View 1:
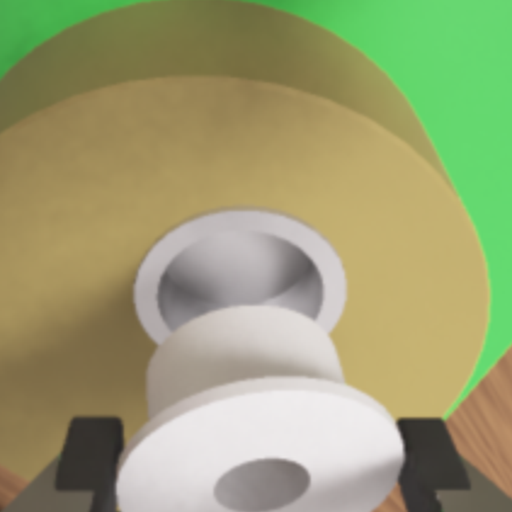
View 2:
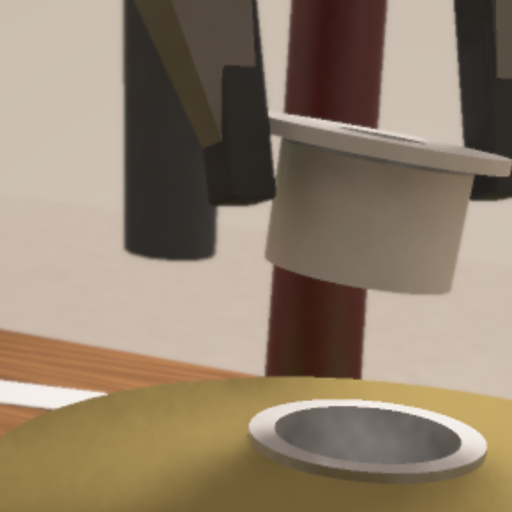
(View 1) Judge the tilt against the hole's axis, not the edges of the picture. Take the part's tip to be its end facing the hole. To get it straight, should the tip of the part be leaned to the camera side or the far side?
Lean it 2° to the far side.
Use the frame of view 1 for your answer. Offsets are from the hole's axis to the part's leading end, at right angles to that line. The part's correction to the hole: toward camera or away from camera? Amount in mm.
Away from camera, 4.9 mm.
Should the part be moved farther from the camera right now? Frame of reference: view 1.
Yes
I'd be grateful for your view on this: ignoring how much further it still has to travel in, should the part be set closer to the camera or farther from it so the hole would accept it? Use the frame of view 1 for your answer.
farther
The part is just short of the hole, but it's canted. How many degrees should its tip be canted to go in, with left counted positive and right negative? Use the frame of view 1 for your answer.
-5°
